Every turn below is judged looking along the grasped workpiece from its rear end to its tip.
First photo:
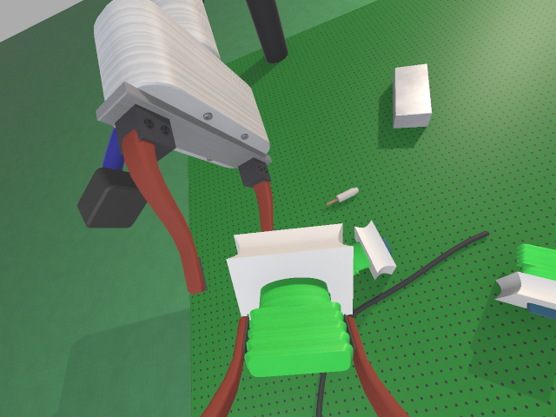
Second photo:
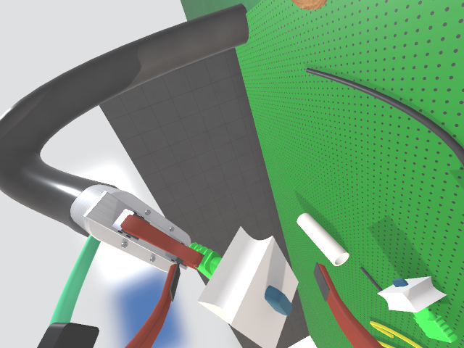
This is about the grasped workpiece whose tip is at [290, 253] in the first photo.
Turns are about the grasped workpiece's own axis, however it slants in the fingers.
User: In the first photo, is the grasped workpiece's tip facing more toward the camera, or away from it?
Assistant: away
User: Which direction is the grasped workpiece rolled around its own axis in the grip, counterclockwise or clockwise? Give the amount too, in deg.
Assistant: 7° counterclockwise
